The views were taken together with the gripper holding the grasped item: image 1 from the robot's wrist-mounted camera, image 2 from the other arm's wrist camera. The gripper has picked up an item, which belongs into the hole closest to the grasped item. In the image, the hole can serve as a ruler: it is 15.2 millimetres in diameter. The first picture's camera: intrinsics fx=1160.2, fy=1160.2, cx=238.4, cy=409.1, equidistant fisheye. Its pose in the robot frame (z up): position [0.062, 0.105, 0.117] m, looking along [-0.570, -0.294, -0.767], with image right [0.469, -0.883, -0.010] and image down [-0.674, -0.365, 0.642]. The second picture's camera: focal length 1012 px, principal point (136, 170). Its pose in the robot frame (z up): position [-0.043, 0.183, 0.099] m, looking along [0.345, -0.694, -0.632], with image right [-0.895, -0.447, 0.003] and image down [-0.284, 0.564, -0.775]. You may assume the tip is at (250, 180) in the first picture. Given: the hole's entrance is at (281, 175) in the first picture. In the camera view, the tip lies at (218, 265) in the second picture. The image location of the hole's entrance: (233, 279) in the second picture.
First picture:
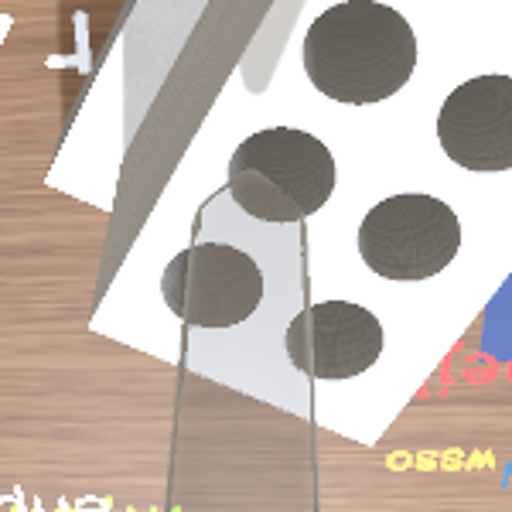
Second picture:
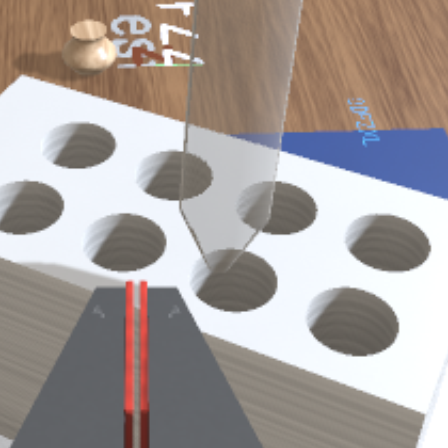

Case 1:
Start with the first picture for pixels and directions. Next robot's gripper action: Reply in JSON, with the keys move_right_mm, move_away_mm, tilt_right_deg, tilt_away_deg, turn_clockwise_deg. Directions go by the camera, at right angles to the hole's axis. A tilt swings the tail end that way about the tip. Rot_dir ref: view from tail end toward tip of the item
{"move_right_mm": 4.2, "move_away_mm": 3.5, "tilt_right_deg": 1, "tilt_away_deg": -1, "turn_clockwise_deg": 0}

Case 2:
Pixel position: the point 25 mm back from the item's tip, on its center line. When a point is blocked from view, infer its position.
(247, 290)

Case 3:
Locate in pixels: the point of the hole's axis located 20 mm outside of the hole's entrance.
(284, 252)

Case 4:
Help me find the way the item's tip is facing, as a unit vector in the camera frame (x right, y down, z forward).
[0.02, -0.66, 0.75]

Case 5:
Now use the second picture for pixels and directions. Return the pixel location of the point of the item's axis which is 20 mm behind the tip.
(228, 171)

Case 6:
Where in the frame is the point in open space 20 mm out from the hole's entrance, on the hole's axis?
(241, 190)

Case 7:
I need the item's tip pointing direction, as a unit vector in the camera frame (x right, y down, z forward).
[-0.03, 0.77, 0.64]

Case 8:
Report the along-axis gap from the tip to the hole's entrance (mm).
7.6

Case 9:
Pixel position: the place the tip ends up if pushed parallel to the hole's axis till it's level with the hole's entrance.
(215, 298)

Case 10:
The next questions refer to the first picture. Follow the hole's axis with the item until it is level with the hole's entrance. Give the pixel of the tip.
(250, 154)
